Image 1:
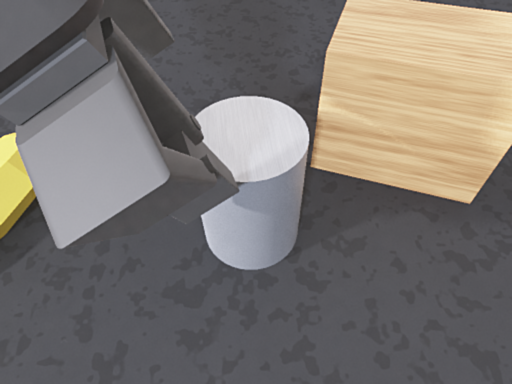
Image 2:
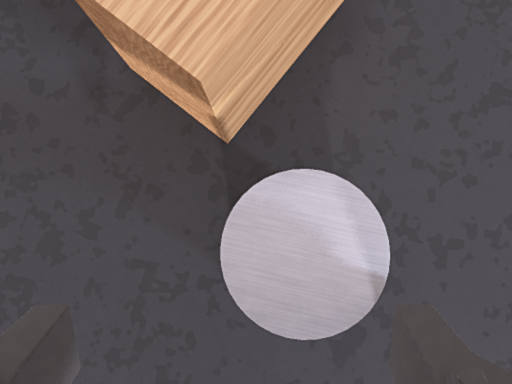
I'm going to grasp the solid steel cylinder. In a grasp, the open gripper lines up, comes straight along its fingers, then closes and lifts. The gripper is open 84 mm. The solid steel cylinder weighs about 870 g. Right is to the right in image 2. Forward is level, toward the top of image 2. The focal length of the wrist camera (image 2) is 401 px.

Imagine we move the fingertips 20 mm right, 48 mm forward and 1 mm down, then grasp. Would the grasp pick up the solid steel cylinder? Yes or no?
No

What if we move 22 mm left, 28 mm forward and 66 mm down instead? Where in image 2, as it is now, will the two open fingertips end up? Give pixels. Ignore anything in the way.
(101, 234) and (292, 232)

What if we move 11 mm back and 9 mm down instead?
(88, 368) and (383, 369)

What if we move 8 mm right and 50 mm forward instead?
(111, 153) and (413, 149)

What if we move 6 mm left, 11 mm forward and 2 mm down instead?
(59, 293) and (367, 293)
